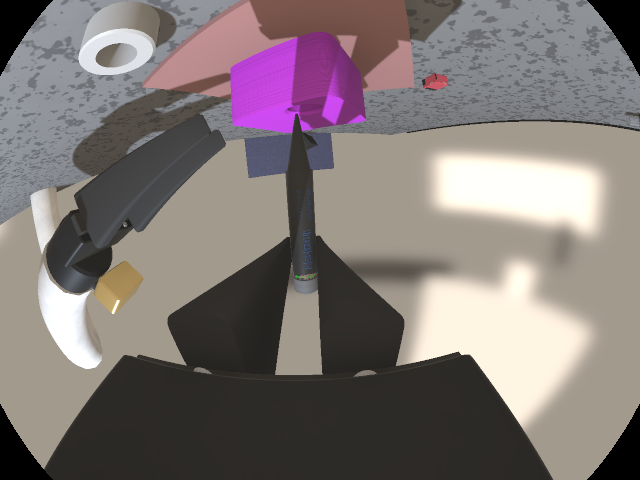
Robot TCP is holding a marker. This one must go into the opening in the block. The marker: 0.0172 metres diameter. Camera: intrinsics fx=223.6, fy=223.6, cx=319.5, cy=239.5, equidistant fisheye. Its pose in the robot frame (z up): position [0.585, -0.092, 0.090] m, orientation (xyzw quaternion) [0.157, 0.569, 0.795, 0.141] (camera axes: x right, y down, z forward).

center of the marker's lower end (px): (296, 113)
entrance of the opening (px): (305, 110)
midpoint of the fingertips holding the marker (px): (303, 247)
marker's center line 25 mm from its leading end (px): (298, 151)
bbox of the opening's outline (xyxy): [287, 104, 323, 114]
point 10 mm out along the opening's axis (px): (306, 124)
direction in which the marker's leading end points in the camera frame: [-0.04, -0.96, -0.28]
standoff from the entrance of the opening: 2.7 mm
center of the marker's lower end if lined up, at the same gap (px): (305, 113)
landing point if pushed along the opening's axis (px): (296, 110)
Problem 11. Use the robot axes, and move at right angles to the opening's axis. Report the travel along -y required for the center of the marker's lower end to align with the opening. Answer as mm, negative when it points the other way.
-4.6
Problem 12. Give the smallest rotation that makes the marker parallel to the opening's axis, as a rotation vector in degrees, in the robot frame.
[-2, -2, 0]
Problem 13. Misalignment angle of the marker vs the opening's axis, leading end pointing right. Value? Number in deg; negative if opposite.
+3
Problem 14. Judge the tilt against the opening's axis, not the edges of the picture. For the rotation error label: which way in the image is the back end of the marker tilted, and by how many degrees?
Left, 3°
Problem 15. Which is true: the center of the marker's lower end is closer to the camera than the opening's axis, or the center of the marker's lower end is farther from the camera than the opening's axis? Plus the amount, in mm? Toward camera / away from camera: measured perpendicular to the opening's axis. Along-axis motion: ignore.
Unclear from this view: somewhere between 6.0 mm closer and 5.0 mm farther. I'd look again from closer, or from another side.
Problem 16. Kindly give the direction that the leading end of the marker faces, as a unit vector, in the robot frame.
[-0.04, 0.04, -1.00]
